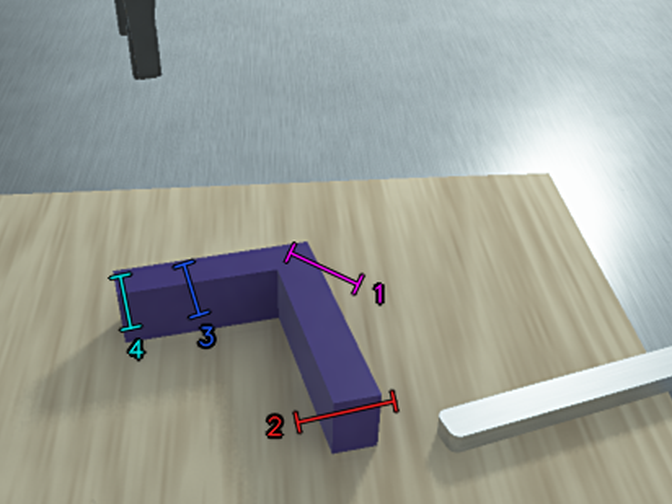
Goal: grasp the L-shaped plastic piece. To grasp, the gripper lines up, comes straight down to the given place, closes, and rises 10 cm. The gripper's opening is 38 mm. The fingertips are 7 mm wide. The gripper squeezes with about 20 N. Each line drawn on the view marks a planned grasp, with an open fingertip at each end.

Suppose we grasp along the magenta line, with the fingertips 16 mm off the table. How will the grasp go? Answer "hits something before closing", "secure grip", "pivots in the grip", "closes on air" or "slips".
slips
